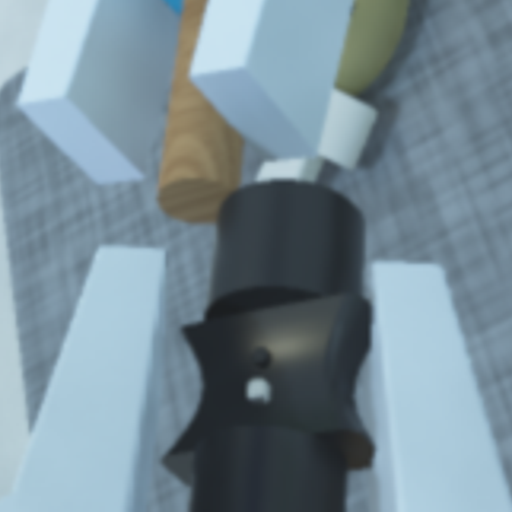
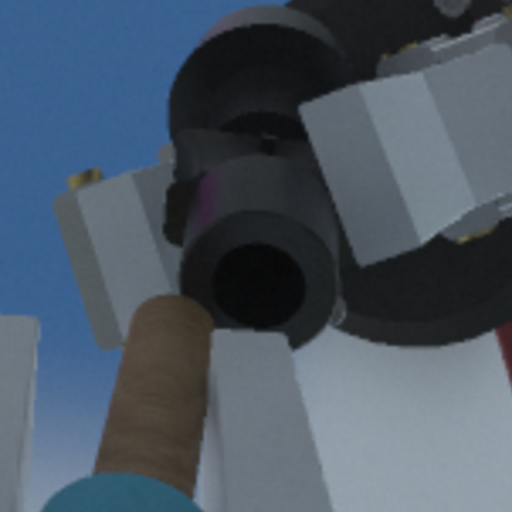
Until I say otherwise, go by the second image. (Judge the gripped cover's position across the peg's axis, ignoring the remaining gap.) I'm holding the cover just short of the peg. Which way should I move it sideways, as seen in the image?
Left.

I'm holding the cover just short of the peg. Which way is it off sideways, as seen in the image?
Right.

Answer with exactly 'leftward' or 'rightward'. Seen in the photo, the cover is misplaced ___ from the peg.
rightward

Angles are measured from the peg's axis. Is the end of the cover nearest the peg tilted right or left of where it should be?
right

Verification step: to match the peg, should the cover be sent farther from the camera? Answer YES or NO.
YES

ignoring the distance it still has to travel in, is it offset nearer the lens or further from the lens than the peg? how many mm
nearer the lens, 5.9 mm
